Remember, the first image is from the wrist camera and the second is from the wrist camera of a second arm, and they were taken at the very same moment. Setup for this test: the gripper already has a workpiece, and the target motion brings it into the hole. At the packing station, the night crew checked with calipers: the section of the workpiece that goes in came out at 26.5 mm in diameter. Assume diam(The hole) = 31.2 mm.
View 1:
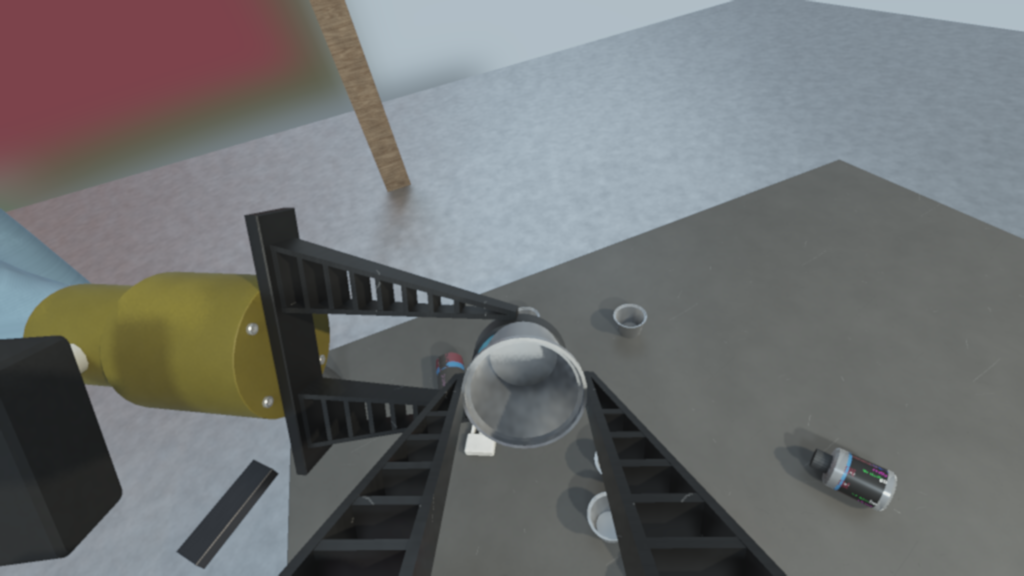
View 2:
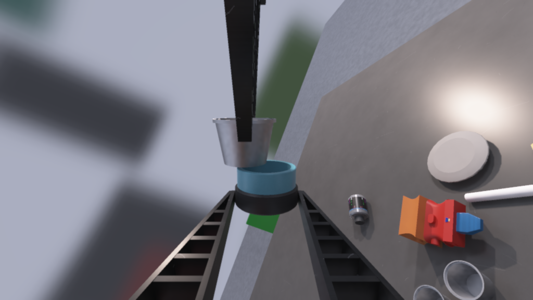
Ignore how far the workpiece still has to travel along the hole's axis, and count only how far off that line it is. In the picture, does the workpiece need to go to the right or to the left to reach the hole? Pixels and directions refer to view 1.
It needs to go to the left.
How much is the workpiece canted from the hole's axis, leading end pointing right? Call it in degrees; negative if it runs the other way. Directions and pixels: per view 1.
0.0
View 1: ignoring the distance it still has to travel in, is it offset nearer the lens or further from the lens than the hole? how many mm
nearer the lens, 13.3 mm
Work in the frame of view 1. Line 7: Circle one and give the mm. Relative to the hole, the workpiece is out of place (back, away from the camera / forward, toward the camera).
Forward, toward the camera, 13.3 mm
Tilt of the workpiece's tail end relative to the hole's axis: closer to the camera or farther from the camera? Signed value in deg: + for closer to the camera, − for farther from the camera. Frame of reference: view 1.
0.0
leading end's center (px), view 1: x=523, y=355
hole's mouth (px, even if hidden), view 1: x=520, y=384
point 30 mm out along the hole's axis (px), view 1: x=520, y=433
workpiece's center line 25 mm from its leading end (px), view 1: x=524, y=391
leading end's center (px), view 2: x=245, y=162
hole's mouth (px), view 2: x=266, y=166
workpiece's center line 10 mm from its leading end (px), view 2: x=245, y=146
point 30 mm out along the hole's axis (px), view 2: x=266, y=117
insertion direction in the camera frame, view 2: [0.00, 0.98, 0.17]
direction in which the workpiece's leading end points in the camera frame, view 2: [0.00, 0.98, 0.17]
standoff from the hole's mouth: 2.2 mm
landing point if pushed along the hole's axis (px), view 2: x=245, y=165
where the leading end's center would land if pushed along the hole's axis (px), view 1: x=523, y=352
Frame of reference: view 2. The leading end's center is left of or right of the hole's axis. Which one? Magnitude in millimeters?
left, 13.3 mm
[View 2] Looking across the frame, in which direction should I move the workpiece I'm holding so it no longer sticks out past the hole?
To the right.
